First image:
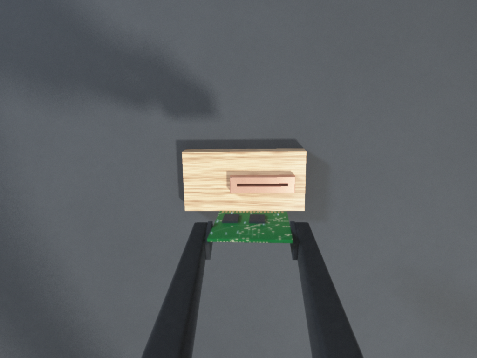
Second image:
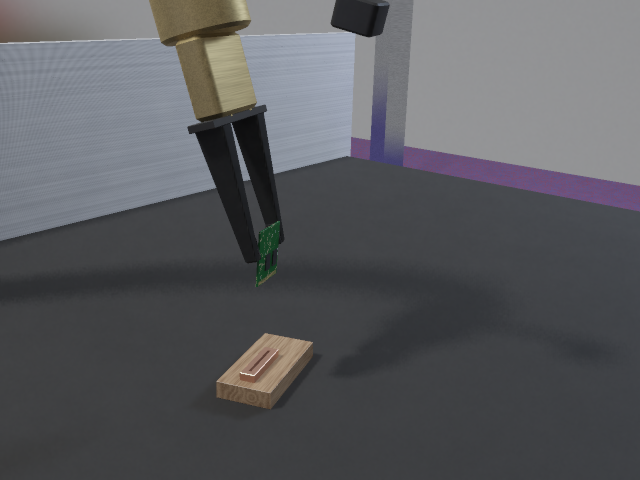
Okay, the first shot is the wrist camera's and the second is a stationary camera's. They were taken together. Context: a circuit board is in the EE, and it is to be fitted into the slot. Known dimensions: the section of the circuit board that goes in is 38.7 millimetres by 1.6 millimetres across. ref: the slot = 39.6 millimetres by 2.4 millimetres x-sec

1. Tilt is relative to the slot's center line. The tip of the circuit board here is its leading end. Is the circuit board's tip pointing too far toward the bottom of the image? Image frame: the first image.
Yes
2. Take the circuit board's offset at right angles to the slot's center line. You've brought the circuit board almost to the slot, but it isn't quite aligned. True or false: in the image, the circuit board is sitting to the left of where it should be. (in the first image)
True
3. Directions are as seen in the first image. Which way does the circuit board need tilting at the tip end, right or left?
Left
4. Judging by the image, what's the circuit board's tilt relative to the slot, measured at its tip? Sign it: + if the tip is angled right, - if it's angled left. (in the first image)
3°
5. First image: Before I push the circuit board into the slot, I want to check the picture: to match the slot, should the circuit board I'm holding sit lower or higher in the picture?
lower
